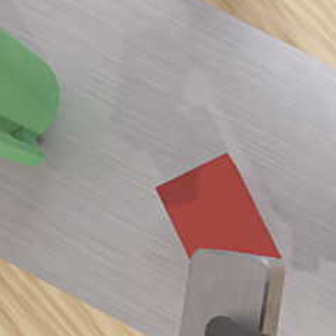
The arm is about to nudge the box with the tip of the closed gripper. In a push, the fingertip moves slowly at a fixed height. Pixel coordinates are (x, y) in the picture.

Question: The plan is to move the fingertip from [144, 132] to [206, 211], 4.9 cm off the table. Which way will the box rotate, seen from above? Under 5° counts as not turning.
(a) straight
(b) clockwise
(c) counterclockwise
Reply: a
